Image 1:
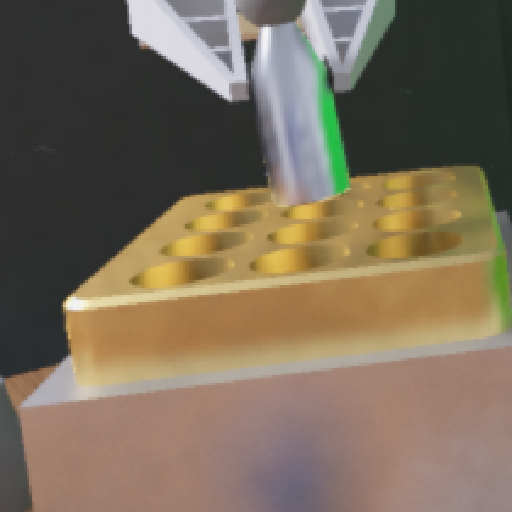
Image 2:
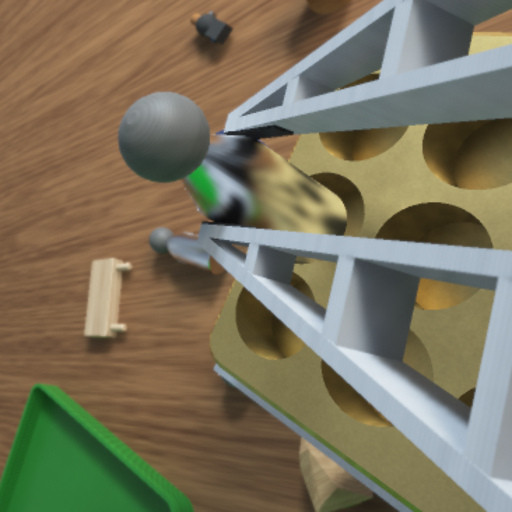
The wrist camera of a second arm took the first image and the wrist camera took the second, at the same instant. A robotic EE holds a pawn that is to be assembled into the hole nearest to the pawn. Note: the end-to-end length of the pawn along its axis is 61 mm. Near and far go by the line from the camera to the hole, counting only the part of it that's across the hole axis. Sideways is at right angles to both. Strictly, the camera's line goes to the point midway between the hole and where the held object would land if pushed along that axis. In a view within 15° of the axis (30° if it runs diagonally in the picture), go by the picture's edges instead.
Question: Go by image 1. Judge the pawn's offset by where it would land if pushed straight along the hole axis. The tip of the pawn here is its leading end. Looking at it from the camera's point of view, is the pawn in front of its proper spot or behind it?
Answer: behind
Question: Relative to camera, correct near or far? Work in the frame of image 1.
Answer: Near
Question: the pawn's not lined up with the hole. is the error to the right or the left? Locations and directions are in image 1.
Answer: to the right
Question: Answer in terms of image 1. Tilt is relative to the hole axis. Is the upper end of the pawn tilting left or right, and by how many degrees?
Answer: Left, 5 degrees
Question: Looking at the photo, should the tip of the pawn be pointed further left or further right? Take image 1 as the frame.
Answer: It should be pointed further left.
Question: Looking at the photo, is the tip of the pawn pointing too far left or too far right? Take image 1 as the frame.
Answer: It's pointing too far right.
